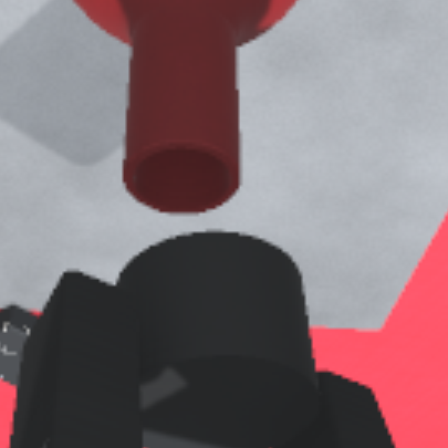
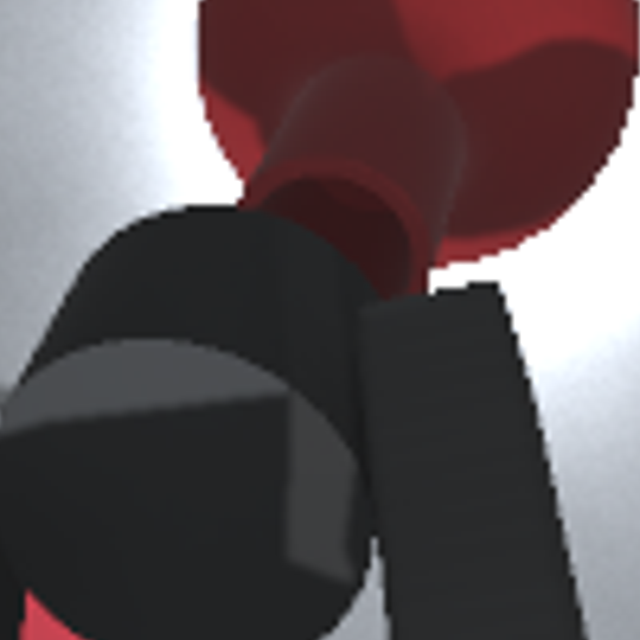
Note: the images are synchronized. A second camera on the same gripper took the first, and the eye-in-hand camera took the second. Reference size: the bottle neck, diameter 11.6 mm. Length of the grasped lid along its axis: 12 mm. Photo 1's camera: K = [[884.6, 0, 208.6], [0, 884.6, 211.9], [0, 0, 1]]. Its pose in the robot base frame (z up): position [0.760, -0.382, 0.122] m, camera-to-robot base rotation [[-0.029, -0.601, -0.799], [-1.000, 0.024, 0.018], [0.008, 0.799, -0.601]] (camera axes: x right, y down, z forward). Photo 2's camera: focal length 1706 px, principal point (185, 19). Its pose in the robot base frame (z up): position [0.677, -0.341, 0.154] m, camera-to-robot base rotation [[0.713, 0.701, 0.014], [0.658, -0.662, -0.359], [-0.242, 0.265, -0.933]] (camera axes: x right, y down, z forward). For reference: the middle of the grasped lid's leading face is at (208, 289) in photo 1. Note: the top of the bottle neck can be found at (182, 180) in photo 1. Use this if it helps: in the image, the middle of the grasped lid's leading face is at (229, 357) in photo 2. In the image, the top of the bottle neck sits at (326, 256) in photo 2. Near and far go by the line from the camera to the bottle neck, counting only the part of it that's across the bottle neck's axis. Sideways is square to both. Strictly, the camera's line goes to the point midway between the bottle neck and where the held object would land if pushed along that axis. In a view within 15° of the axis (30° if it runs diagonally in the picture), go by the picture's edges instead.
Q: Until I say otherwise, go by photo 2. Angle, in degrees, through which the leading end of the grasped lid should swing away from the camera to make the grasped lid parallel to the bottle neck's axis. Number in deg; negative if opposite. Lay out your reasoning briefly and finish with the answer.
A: If it were straight, the grasped lid would be seen about 30° from end-on
It's seen about 34° from end-on
Its back end leans 34 - 30 = 4° farther from the camera, so its leading end points closer to the camera
So: 4
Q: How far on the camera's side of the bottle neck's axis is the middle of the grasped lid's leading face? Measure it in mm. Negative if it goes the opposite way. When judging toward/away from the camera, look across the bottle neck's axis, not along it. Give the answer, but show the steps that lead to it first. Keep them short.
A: Photo 2: leading end at (229, 357), bottle neck at (326, 256)
Photo 1: leading end at (208, 289), bottle neck at (182, 180)
Let g be the gap along the axis, d the offset away from photo 2's camera, and s the offset to the right in photo 2
s ≈ -2.4 mm
In photo 2 it looks 6.4 mm out along the axis: 0.43 g + 0.9 d + 0.03 s = 6.4
In photo 1 it looks 9.9 mm out along the axis: 0.78 g - 0.27 d - 0.57 s = 9.9
Solving: g = 11.5 mm, d = 1.7 mm
So: -1.7
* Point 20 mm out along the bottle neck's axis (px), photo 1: (179, 366)
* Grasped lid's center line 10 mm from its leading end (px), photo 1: (215, 386)
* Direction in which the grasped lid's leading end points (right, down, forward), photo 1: [-0.05, -0.74, 0.67]
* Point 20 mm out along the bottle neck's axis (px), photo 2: (251, 437)
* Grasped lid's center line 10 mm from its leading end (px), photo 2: (185, 479)
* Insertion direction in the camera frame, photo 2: [0.24, -0.26, 0.93]
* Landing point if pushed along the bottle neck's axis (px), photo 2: (274, 263)
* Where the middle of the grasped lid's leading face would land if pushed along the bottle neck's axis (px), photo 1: (207, 190)
